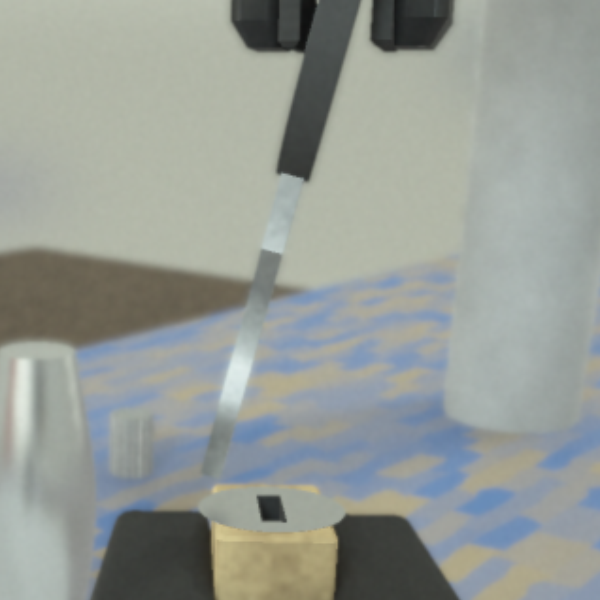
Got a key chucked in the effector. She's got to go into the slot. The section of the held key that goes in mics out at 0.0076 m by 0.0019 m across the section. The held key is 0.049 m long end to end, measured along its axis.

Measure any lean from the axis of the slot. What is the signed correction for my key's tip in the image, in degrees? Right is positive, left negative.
13°

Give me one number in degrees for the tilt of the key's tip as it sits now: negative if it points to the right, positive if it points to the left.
+13°

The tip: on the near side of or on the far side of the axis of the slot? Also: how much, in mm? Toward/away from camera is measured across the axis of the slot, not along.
Far side, 3.3 mm

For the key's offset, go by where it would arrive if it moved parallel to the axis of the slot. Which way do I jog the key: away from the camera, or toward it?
toward

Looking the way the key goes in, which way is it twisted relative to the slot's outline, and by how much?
Clockwise, 7°

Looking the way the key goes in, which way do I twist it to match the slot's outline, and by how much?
Counterclockwise, 7°

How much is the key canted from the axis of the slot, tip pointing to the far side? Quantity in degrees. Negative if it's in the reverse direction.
4

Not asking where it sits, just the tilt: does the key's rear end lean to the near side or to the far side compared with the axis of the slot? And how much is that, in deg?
Near side, 4°
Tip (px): [211, 472]
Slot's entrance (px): [271, 508]
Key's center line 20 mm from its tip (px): [268, 268]
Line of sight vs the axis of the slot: 72°
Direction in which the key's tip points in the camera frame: [-0.23, 0.88, 0.41]
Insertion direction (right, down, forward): [-0.01, 0.94, 0.33]
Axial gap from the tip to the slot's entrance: 2.3 mm
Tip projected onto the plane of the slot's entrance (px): [210, 496]
